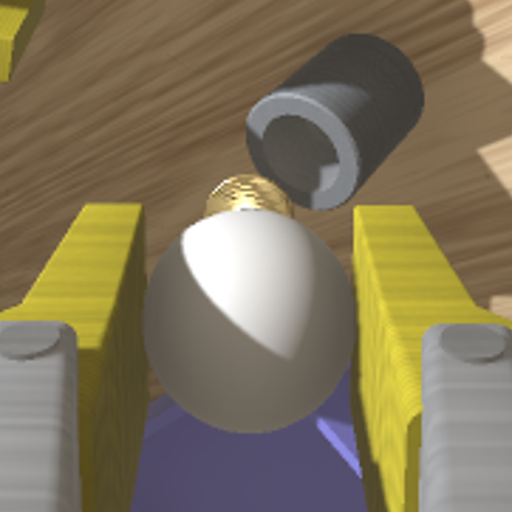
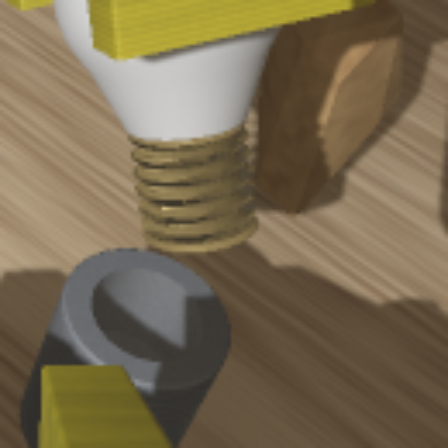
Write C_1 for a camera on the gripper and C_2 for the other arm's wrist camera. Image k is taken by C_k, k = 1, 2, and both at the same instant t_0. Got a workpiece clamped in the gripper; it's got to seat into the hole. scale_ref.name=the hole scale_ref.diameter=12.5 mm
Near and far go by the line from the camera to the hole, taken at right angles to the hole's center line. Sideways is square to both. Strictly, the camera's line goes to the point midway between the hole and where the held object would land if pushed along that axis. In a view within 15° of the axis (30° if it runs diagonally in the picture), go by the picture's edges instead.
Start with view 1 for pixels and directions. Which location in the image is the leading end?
(249, 214)
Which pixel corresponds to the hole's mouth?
(300, 153)
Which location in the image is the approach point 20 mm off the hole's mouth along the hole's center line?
(222, 229)
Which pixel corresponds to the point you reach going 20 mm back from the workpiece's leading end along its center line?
(249, 289)
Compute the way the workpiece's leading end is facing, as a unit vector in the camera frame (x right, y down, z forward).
[0.02, -0.21, 0.98]
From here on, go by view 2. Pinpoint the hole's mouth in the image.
(147, 313)
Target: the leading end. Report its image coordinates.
(200, 232)
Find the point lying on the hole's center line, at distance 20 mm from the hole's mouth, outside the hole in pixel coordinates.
(203, 192)
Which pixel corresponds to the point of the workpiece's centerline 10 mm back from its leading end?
(188, 139)
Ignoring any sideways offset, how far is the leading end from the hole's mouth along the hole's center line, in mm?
13.7 mm
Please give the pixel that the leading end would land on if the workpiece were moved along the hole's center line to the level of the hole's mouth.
(162, 312)
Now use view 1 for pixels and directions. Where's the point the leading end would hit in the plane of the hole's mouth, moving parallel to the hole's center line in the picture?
(300, 164)
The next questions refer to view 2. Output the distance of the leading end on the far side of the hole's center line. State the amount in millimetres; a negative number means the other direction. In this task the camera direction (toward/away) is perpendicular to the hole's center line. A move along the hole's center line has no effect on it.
1.1
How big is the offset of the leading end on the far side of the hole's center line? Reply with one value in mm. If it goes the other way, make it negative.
1.1
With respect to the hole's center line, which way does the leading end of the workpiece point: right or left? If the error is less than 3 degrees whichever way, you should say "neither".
right
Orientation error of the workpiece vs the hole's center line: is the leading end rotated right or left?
right
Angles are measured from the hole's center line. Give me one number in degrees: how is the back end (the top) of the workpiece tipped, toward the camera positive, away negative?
-19°
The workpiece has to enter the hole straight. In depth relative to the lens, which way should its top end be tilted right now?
Toward the lens
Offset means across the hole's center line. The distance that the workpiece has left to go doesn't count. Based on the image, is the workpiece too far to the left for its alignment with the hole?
No
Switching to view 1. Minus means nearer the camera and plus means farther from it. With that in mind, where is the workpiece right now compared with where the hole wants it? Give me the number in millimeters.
+1.4 mm
